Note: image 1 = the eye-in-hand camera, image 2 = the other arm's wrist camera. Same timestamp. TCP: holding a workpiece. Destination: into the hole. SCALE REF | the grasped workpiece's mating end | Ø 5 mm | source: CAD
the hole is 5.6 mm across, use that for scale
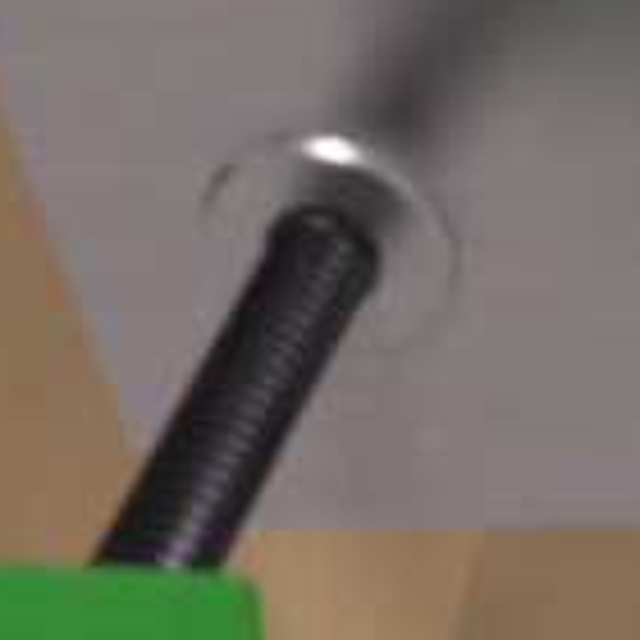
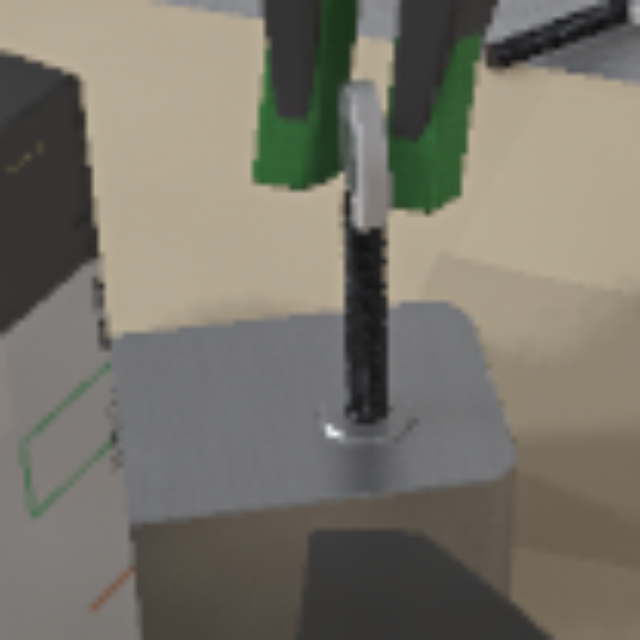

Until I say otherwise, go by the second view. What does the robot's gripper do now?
It's lined up and straight, so guide it straight in.
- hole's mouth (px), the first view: [321, 258]
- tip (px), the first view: [320, 260]
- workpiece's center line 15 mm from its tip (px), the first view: [201, 481]
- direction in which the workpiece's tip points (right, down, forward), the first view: [0.41, -0.72, 0.56]
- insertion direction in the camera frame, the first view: [0.41, -0.72, 0.56]
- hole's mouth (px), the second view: [366, 409]
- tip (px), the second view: [366, 408]
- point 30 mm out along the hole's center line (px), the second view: [364, 202]
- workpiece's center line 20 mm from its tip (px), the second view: [365, 274]
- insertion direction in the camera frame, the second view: [0.01, 0.76, 0.65]
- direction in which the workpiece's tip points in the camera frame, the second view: [0.01, 0.76, 0.65]
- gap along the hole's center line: 0 mm
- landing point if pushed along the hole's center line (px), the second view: [366, 409]
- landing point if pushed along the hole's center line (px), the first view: [321, 258]
